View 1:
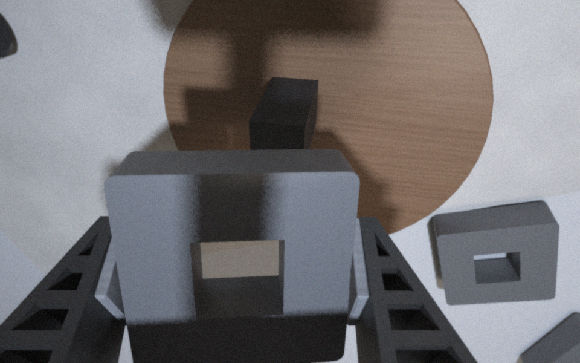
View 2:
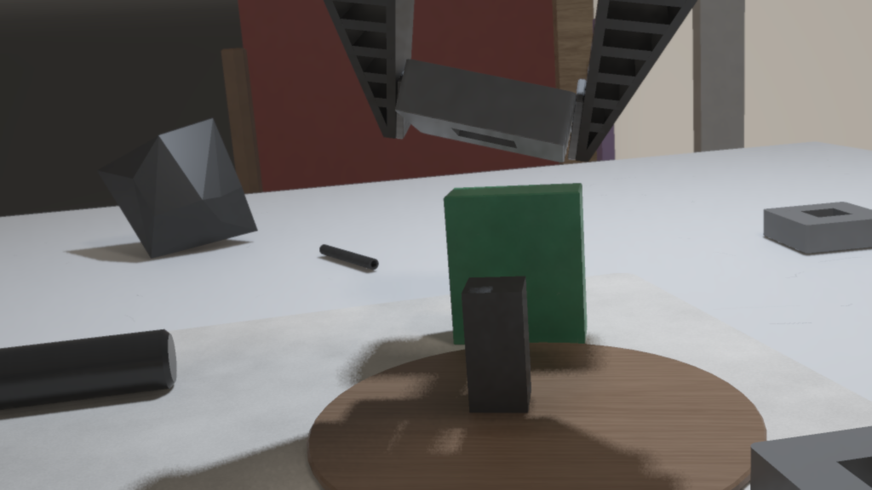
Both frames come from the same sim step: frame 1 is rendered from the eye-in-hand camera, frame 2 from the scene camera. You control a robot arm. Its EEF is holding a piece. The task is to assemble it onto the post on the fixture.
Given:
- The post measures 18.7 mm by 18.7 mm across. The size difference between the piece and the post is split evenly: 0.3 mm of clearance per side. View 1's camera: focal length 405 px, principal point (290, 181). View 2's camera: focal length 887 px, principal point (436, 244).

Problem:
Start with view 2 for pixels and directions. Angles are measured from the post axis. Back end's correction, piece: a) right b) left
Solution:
b

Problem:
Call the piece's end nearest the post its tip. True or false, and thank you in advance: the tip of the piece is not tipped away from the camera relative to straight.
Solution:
True
